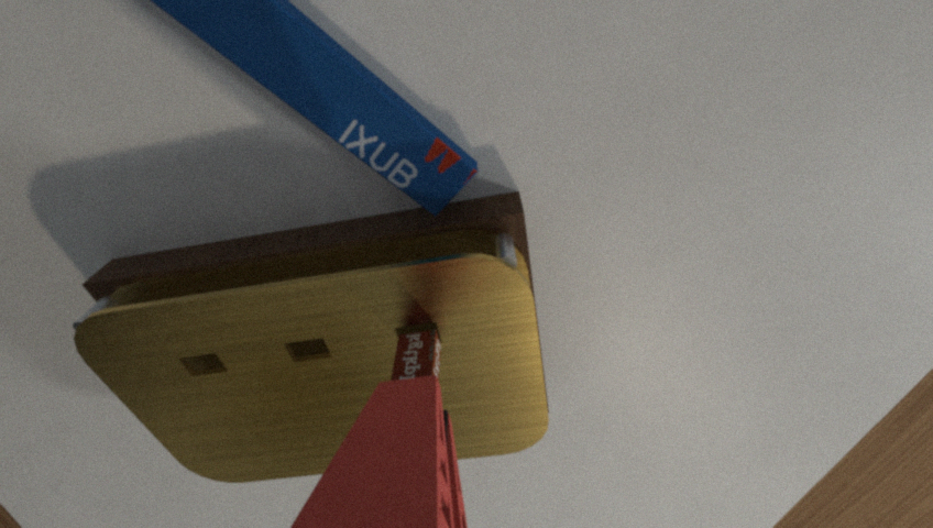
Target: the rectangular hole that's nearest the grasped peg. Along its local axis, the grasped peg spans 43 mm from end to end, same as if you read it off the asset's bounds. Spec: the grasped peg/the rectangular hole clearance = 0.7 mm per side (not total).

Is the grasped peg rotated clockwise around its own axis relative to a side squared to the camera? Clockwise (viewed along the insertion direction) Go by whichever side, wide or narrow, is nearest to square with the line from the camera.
no
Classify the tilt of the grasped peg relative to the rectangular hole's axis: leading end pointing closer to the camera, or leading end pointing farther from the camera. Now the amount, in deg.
0 degrees
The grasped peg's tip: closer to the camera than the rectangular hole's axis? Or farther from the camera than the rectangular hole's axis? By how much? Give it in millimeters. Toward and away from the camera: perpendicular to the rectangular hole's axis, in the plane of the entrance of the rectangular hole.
0.2 mm closer
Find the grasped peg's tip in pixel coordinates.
[420, 340]
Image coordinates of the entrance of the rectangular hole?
[418, 335]
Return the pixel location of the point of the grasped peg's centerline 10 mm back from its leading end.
[416, 366]
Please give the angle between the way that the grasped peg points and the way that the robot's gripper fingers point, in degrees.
0
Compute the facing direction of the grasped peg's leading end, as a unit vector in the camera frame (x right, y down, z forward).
[0.00, -0.56, 0.83]
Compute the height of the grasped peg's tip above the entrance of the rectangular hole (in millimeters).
2.1
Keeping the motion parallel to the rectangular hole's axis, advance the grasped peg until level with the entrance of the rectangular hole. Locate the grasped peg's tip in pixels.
[420, 335]
